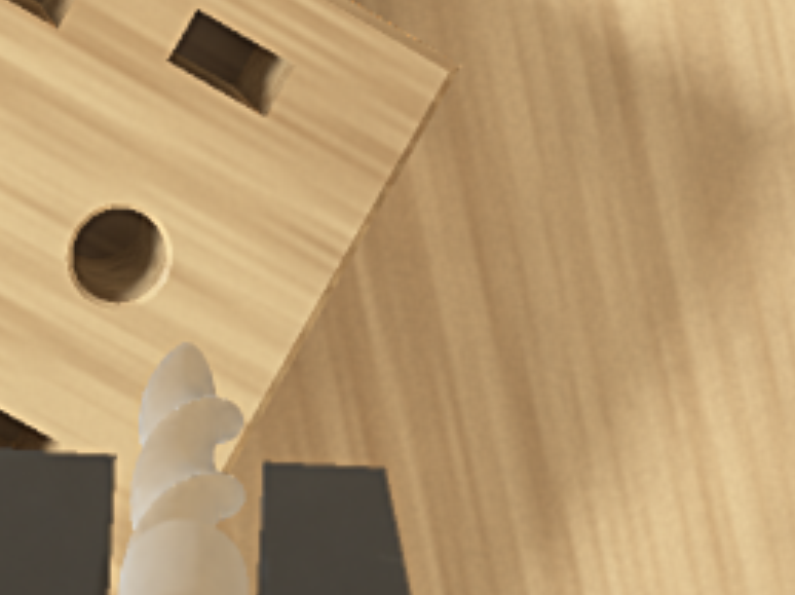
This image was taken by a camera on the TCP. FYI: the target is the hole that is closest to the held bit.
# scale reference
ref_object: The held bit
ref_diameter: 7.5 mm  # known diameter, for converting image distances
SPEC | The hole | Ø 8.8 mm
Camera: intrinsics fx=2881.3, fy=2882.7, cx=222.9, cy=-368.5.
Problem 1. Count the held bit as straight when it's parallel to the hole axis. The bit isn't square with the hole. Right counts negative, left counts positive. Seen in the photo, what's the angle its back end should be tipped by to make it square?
-8°

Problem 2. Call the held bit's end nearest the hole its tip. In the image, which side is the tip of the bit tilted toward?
Right
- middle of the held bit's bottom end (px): [192, 391]
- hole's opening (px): [119, 256]
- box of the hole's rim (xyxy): [72, 209, 166, 303]
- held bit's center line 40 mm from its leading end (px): [185, 556]
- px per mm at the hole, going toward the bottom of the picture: 10.9
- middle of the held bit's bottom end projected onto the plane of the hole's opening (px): [117, 251]
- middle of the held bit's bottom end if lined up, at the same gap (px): [195, 398]
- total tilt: 8°
